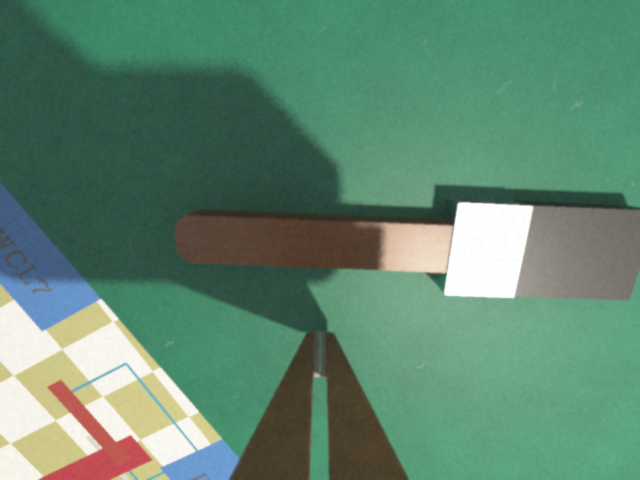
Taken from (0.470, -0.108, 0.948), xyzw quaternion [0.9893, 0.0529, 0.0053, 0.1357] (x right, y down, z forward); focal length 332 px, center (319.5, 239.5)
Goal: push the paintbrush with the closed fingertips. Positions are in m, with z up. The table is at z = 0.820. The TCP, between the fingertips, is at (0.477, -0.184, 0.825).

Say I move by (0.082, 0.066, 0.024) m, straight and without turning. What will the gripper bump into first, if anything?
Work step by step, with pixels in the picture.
Path of the gripper's tip: (320, 337) to (612, 214)
Height above the table: 0.005 m to 0.029 m
Nothing is in the way.
Answer: Nothing
